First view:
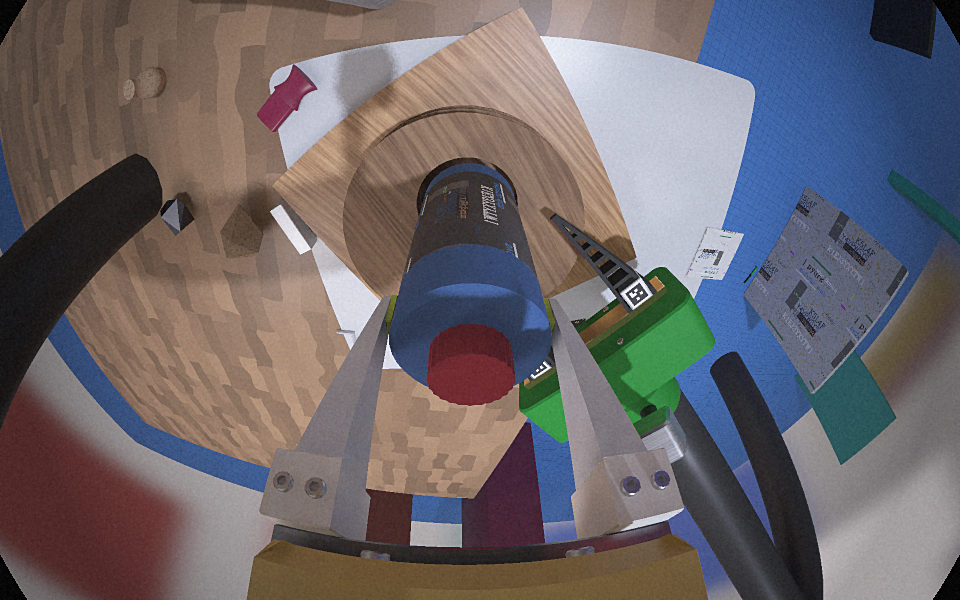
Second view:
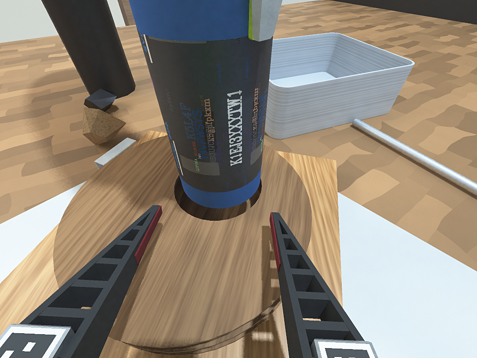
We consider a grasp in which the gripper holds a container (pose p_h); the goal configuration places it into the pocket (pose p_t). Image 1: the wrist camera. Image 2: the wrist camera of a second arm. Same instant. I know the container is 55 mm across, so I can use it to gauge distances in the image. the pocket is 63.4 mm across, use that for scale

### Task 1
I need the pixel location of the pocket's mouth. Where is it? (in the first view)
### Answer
(467, 205)
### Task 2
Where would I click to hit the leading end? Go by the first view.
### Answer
(469, 204)
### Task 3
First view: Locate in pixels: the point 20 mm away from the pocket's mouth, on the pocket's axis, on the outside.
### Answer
(467, 220)
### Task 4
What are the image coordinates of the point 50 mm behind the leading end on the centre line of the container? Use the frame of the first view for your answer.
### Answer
(469, 247)
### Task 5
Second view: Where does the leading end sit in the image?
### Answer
(221, 178)
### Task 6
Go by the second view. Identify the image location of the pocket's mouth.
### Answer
(218, 183)
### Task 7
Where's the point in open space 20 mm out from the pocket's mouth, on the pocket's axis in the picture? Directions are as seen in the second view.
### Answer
(215, 163)
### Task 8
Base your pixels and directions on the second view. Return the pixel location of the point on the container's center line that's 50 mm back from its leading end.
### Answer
(215, 116)
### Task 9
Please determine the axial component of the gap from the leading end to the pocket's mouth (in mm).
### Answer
4 mm
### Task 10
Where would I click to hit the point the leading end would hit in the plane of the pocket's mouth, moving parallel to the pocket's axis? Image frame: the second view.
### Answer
(222, 182)
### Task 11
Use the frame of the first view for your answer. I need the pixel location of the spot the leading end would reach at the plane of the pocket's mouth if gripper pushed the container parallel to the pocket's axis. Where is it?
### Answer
(469, 202)
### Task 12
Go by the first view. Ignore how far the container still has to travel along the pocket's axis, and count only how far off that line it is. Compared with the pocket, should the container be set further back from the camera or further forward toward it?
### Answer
Further back
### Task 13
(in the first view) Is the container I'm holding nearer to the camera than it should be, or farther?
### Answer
It's nearer than it should be.
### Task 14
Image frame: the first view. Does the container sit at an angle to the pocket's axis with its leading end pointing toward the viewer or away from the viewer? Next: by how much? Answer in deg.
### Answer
0 degrees
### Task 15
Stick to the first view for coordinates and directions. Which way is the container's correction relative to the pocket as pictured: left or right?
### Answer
Left
